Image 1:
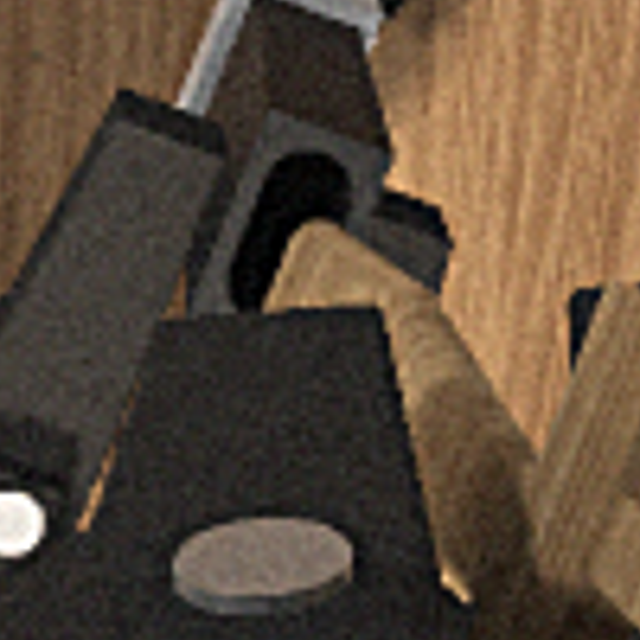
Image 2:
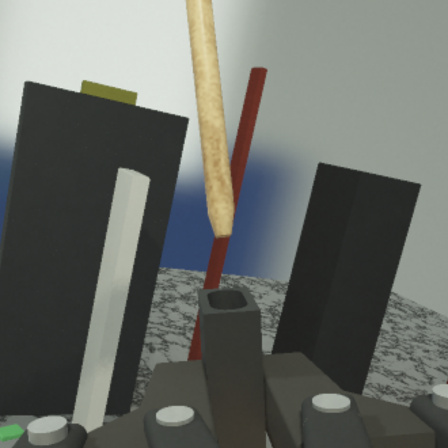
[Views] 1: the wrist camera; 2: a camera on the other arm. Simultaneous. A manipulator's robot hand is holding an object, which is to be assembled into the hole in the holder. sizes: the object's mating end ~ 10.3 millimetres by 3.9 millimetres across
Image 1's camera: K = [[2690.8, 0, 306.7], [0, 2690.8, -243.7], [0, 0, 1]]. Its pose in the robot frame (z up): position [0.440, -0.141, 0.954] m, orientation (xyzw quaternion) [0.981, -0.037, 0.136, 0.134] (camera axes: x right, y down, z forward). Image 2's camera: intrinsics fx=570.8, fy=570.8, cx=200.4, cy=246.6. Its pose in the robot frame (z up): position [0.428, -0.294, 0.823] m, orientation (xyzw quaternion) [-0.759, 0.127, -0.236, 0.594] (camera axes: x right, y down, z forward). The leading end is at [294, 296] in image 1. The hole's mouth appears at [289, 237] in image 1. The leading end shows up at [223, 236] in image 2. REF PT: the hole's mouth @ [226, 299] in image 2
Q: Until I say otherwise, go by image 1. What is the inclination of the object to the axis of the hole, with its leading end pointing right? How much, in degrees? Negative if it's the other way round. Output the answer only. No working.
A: -5

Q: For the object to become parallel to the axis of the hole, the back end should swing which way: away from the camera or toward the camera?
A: Away

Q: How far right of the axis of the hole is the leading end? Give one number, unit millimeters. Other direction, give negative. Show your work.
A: Leading end at [294, 296], hole at [289, 237]
Gap along the axis ≈ 10.6 mm
Pushed straight in, it lands at [287, 242]
Its miss has a component of 2.8 px left
Scale that way ≈ 15.3 px/mm
Offset = 2.8 / 15.3 = 0.2 mm
Answer: -0.2

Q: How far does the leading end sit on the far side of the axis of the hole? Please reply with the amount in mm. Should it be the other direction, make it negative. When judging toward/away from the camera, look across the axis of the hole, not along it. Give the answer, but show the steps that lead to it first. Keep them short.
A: Image 1: leading end at [294, 296], hole at [289, 237]
Image 2: leading end at [223, 236], hole at [226, 299]
Let g be the gap along the axis, d the offset away from image 1's camera, and s the offset to the right in image 1
s ≈ -0.2 mm
In image 1 it looks 3.5 mm out along the axis: 0.31 g + 0.95 d = 3.5
In image 2 it looks 10.1 mm out along the axis: 0.96 g - 0.22 d + 0.15 s = 10.1
Solving: g = 10.6 mm, d = 0.2 mm
Answer: 0.2

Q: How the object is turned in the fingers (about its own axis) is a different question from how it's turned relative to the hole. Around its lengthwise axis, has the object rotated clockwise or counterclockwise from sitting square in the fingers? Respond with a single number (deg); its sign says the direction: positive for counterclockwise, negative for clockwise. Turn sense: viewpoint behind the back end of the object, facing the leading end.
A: -27
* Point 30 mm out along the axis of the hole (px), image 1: [312, 409]
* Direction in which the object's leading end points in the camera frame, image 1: [-0.10, 0.09, 0.99]
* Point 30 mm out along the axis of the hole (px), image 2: [217, 112]
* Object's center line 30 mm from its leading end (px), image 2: [203, 54]
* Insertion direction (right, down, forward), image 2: [0.06, 0.98, 0.17]
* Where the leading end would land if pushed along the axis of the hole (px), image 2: [226, 299]
